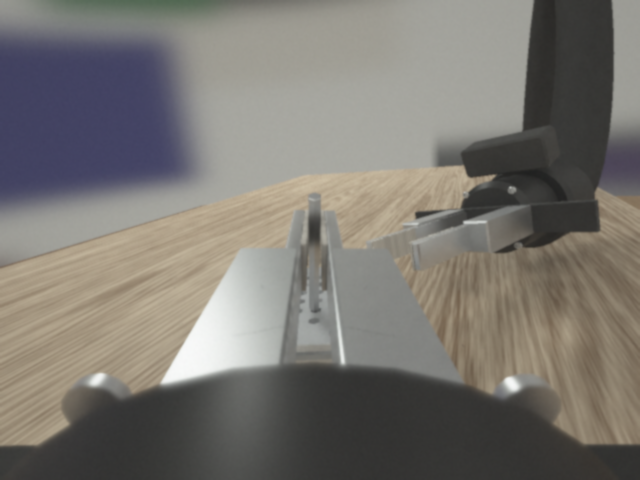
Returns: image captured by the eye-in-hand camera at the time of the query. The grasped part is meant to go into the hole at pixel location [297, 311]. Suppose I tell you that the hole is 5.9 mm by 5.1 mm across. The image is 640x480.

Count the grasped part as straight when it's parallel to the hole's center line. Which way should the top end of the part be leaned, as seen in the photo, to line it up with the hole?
Left

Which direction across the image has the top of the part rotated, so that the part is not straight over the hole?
Right

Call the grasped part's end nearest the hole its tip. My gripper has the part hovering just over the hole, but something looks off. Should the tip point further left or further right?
Further right.

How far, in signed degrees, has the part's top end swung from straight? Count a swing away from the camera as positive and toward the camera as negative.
-27°

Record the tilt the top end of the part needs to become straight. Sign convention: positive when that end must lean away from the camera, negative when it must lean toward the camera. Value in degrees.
27°

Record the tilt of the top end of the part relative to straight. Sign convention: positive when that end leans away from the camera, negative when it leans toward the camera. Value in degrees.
-27°

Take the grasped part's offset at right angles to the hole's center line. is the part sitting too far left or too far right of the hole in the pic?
too far right
